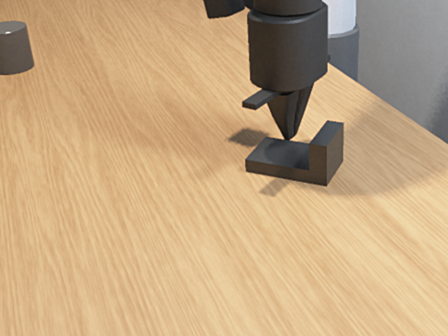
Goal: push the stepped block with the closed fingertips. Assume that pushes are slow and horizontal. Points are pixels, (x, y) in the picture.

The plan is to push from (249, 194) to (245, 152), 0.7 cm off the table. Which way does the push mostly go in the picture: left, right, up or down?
up

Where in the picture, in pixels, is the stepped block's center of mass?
(304, 156)

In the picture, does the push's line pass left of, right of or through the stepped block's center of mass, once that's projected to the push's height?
Left of it

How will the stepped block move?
It slides, and turns clockwise by about 25° (seen from above).
